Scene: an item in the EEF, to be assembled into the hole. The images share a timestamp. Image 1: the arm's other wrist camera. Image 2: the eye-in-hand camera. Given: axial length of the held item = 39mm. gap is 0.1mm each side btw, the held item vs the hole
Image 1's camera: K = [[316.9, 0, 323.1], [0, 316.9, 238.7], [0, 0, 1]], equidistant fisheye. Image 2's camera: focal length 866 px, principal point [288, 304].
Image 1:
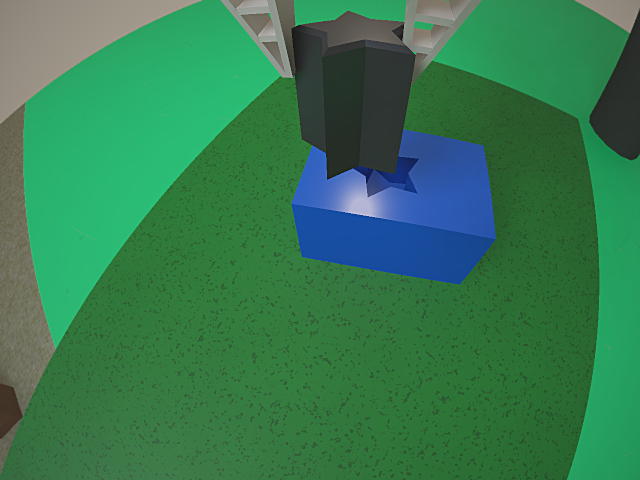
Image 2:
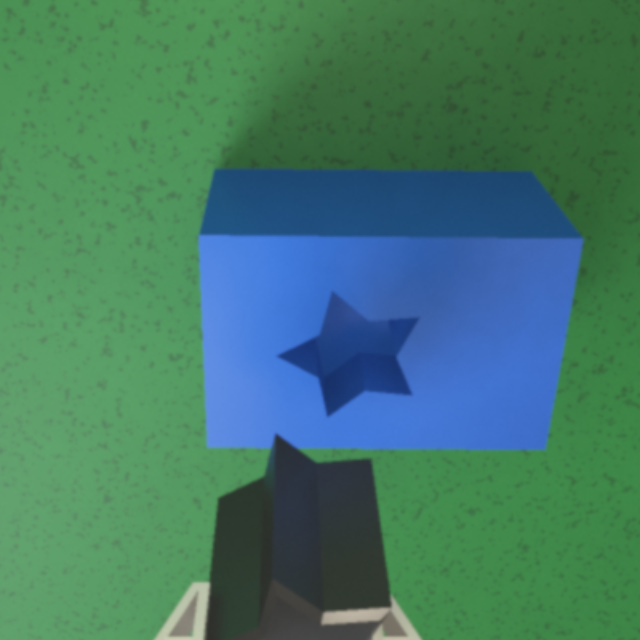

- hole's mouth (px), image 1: [385, 169]
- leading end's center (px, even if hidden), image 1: [353, 148]
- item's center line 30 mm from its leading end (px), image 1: [357, 60]
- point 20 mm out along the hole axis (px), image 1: [391, 130]
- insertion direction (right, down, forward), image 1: [0.03, 0.52, 0.85]
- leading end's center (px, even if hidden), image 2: [301, 493]
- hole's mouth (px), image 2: [353, 356]
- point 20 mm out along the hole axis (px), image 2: [360, 410]
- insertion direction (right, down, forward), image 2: [0.00, -0.46, 0.89]
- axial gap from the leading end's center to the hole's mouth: 24.1 mm
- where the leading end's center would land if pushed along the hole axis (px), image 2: [299, 421]
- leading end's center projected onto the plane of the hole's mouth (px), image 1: [351, 197]
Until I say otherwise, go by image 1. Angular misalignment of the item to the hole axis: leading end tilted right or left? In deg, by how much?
0°
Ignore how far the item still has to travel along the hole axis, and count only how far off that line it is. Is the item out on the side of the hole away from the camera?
No
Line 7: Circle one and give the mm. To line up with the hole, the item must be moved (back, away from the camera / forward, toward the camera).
Back, away from the camera, 16.2 mm
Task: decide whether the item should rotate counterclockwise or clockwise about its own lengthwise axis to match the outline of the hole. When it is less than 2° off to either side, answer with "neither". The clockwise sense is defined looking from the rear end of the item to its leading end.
neither
